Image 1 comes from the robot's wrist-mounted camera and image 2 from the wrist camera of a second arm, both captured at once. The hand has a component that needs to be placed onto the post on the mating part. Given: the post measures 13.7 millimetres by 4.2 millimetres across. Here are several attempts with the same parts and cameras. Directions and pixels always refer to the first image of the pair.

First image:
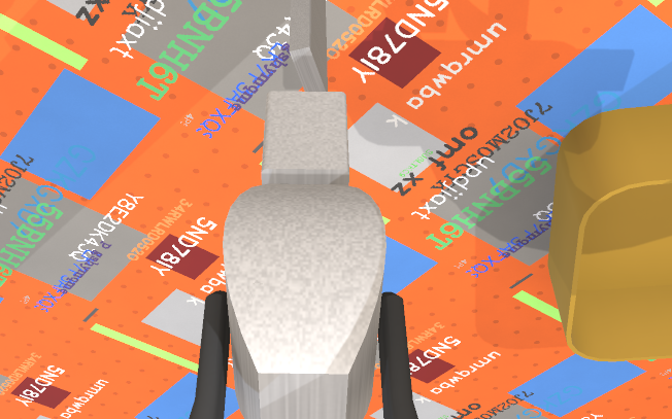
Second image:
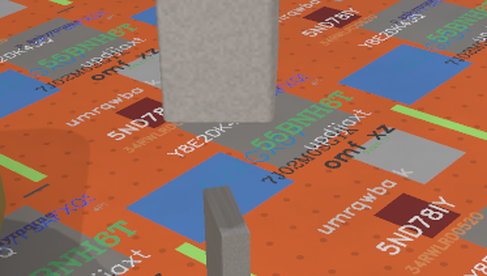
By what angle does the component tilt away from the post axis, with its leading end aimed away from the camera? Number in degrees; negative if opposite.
1.3
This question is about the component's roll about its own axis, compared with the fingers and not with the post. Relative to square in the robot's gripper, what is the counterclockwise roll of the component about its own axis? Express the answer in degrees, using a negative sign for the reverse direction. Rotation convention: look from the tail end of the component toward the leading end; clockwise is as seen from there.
0.0
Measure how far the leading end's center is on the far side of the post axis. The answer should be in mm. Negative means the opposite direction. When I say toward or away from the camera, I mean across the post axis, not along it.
-2.2
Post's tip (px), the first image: (309, 75)
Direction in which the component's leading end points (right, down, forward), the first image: [0.02, -0.66, 0.76]

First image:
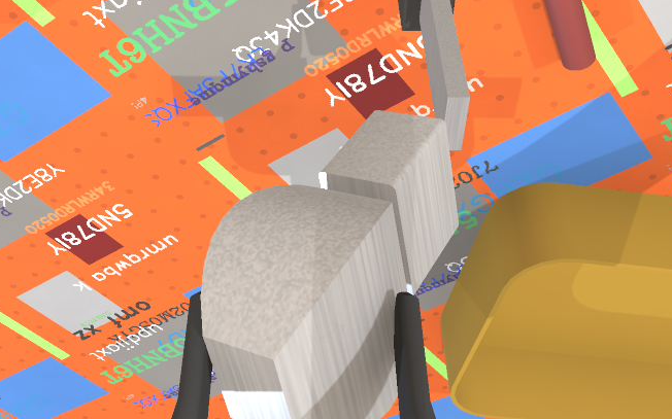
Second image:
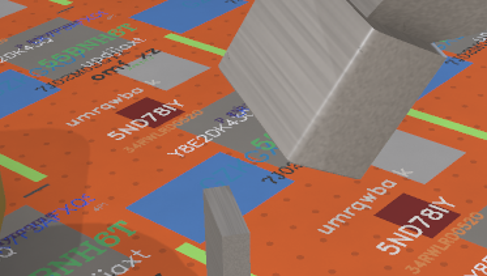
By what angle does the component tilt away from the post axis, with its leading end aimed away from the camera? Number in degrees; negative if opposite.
11.4
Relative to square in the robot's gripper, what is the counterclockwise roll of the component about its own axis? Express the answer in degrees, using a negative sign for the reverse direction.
12.8
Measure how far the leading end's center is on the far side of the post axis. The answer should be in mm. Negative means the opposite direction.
-4.1
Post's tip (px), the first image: (454, 124)
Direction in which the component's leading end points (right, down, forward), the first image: [0.52, -0.53, 0.68]

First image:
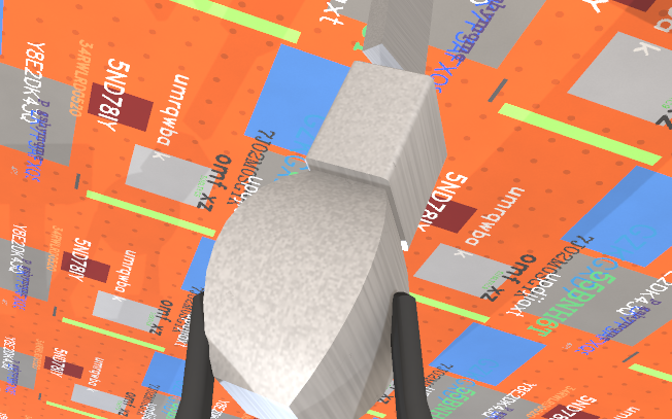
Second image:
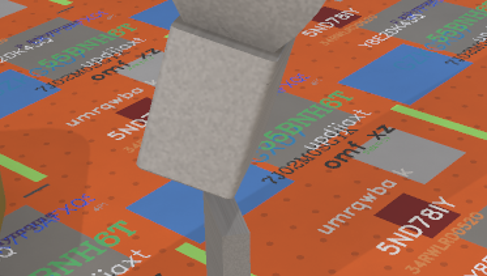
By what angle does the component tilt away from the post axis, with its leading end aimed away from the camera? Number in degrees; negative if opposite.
-10.7
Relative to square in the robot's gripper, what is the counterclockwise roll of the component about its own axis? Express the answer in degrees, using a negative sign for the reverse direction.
14.3
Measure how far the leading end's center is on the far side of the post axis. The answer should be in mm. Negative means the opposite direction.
-1.7
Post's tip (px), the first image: (392, 72)
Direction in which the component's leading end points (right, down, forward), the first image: [0.41, -0.79, 0.45]

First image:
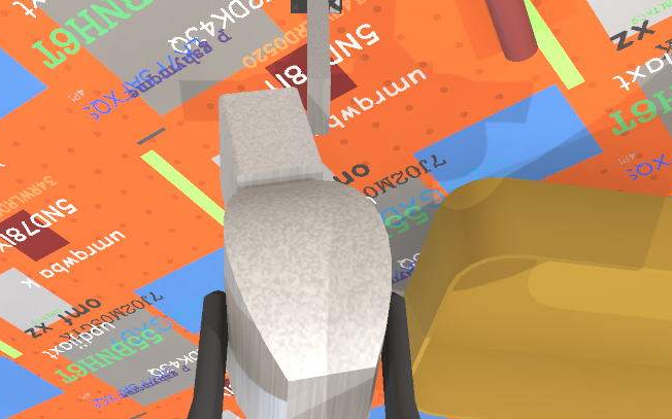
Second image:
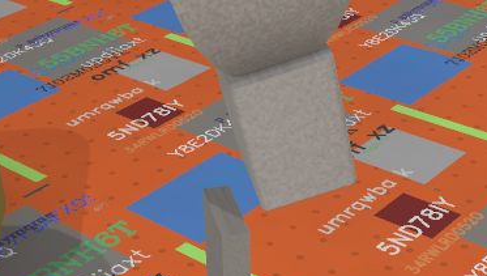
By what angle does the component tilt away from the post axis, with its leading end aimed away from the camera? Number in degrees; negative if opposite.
0.0
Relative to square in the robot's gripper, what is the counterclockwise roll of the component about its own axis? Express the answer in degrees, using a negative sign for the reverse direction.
-2.7
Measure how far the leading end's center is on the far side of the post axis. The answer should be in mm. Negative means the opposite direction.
3.2
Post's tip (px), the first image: (318, 107)
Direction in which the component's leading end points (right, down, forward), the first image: [-0.21, -0.66, 0.72]
